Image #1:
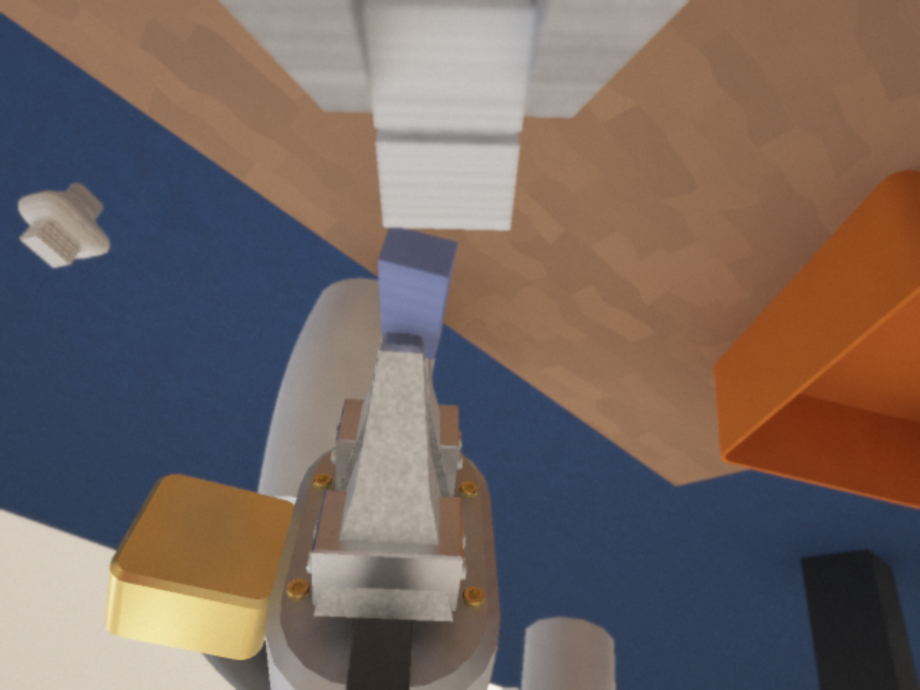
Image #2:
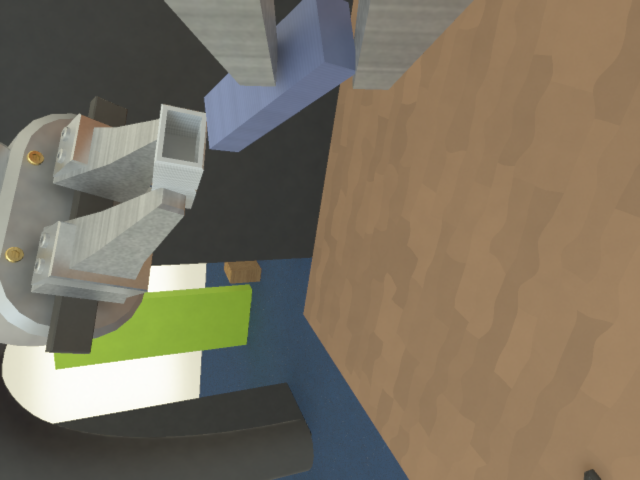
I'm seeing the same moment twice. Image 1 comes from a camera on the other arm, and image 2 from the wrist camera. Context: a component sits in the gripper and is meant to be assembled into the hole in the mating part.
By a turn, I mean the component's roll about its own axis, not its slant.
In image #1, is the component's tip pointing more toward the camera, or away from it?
toward
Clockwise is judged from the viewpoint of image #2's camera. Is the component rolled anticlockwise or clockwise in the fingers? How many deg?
anticlockwise, 11°
